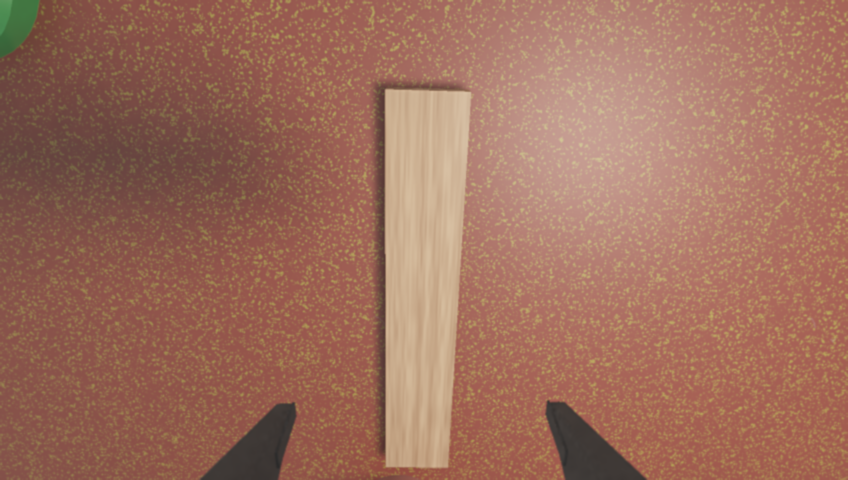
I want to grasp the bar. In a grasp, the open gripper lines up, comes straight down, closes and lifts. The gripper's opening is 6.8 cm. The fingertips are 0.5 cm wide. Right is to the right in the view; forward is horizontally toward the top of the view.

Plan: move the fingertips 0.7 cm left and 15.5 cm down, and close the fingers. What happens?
It's held firmly, and lifts cleanly.

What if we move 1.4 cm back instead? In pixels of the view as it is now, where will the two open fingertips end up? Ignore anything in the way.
(301, 447) and (541, 445)

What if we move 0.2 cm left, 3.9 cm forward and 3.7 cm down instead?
(305, 225) and (523, 225)

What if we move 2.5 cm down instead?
(314, 354) and (526, 353)
